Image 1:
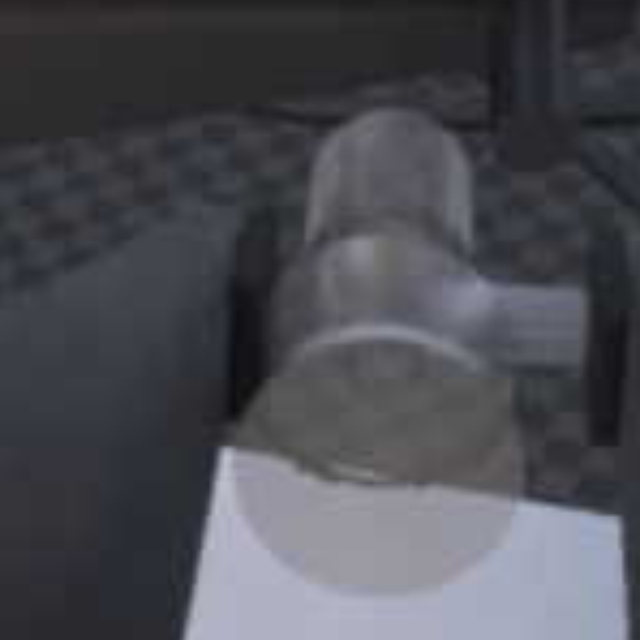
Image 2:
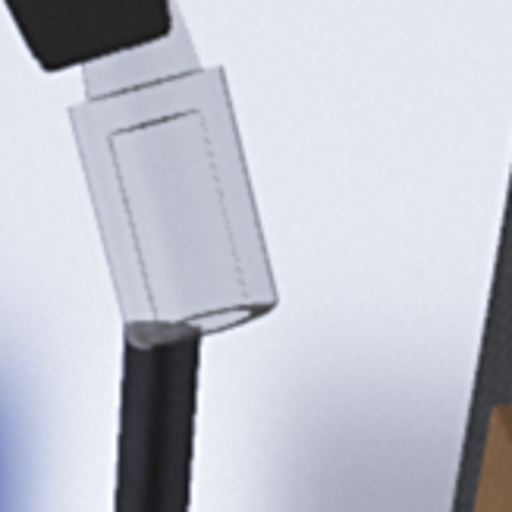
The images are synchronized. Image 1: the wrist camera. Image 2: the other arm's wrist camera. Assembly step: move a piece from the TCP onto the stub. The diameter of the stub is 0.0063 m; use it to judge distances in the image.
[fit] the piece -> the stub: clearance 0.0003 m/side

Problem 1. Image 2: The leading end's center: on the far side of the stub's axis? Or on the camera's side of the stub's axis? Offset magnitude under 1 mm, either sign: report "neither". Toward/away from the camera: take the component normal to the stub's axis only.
camera's side
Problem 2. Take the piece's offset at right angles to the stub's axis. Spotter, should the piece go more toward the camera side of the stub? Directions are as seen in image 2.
No
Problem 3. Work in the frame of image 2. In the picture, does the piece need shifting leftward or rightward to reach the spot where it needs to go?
It needs shifting leftward.
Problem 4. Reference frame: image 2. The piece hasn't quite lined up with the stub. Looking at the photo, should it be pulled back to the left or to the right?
It should be pulled back to the left.
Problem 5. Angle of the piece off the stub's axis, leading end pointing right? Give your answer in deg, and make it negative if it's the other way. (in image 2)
18
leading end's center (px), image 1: (391, 182)
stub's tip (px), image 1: (533, 141)
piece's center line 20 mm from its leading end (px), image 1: (386, 294)
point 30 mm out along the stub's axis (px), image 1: (546, 434)
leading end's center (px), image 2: (204, 324)
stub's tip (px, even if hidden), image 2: (163, 326)
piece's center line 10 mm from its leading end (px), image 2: (170, 191)
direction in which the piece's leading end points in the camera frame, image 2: [0.26, 0.93, 0.27]
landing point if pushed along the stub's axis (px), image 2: (202, 348)
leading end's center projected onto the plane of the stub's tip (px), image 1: (391, 167)
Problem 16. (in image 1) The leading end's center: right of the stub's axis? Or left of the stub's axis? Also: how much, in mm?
10 mm left
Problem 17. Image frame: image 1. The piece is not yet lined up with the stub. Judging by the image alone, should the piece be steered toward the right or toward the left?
Toward the right
